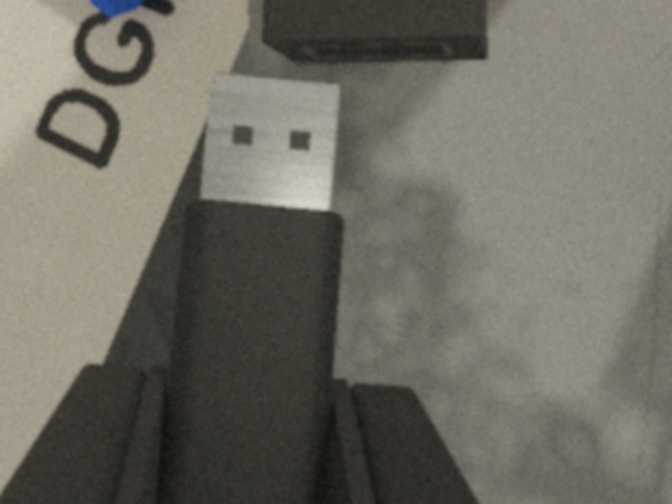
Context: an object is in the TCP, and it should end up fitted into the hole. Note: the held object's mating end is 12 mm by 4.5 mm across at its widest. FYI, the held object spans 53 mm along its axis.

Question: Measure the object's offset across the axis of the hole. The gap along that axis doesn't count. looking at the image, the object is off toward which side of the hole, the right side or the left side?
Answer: the left side
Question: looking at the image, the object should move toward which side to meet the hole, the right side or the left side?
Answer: the right side
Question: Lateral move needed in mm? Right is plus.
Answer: 9.7 mm
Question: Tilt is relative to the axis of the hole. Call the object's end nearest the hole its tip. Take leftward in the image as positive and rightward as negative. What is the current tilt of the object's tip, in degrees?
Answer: -3°
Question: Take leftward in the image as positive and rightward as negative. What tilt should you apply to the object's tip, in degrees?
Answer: 3°
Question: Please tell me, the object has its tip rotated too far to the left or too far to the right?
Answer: Too far to the right.
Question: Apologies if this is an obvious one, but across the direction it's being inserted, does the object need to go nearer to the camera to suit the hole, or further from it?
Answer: further
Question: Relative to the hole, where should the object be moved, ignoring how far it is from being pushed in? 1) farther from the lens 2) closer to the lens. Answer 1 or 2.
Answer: 1
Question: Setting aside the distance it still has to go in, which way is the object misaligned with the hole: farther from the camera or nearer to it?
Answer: Nearer
